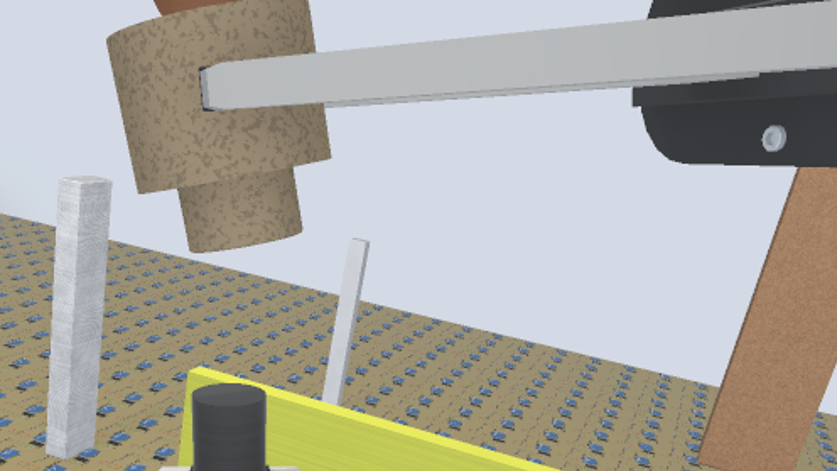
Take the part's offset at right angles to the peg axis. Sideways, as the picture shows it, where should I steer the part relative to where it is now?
Further left

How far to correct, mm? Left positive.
3 mm

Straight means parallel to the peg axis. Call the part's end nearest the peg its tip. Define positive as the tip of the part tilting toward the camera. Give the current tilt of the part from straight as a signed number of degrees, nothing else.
4

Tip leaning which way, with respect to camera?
Toward the camera.

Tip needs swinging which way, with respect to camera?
Away from the camera.

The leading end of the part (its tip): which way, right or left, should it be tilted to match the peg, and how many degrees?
Left, 10°

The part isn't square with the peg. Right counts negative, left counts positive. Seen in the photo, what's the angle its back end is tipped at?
10°

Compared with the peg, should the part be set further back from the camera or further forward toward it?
Further back

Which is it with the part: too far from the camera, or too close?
Too close to the camera, 10 mm.
